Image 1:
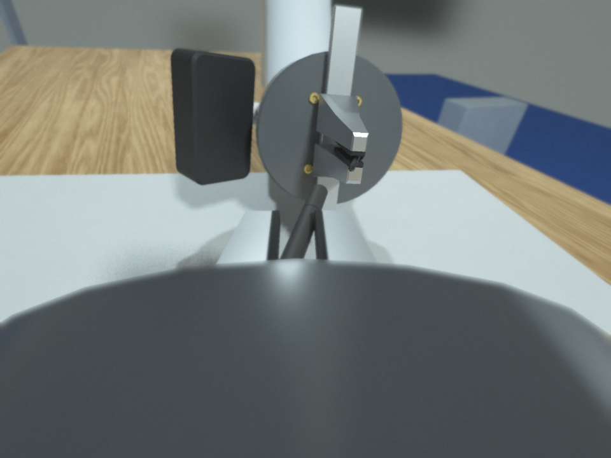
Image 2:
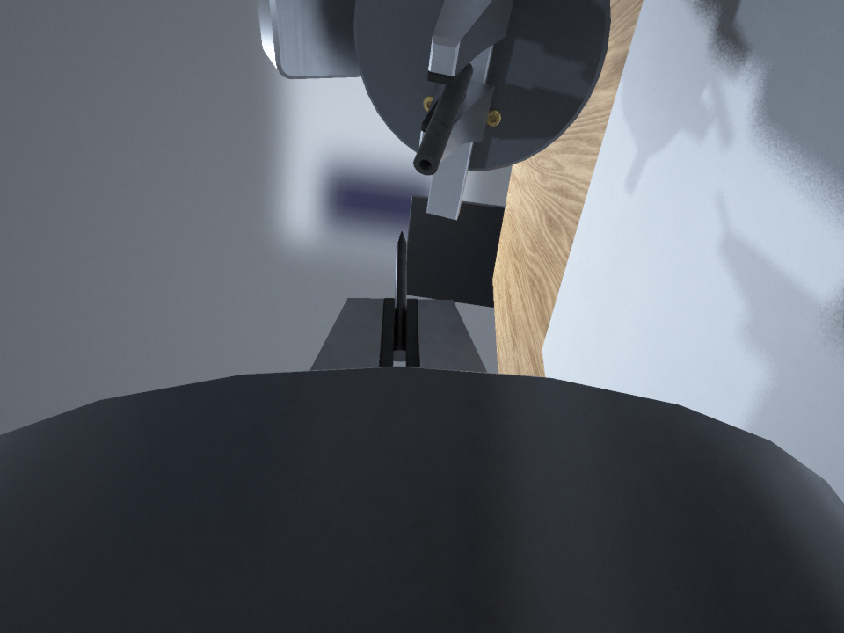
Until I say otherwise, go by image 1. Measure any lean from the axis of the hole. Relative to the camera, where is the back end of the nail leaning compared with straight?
Away from the camera

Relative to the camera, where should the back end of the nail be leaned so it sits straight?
Toward the camera

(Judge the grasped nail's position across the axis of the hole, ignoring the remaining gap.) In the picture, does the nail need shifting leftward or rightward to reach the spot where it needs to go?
It needs shifting leftward.

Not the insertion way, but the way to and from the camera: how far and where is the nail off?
2.8 mm too close to the camera
